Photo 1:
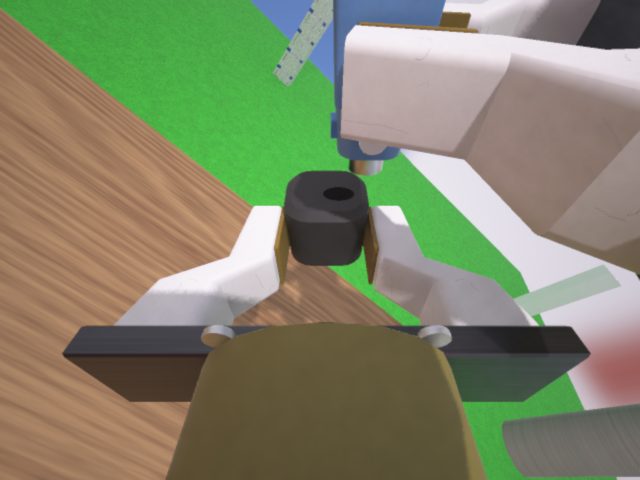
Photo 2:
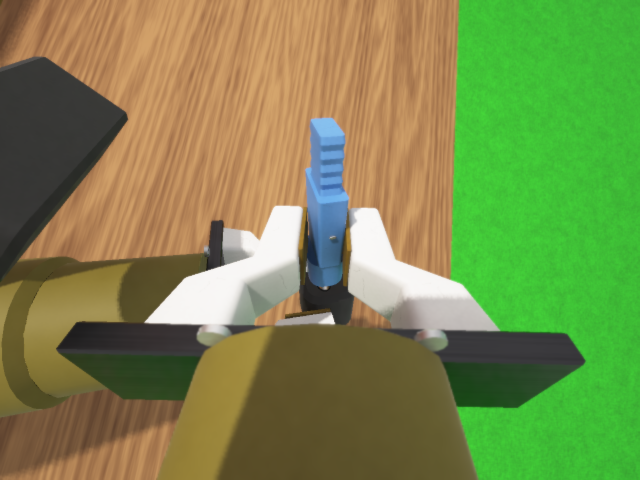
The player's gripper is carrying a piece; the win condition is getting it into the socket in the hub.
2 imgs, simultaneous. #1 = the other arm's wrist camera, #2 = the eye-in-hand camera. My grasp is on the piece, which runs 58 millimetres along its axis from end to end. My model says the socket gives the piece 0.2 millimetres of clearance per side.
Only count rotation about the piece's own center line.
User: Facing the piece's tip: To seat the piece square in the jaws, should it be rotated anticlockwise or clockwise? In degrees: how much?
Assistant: Anticlockwise, 15°
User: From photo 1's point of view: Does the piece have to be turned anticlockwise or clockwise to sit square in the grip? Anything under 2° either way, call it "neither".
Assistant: Clockwise
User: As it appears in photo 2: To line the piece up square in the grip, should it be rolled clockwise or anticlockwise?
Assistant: Clockwise
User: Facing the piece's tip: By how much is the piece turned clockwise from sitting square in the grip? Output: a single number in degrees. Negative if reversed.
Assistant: 15
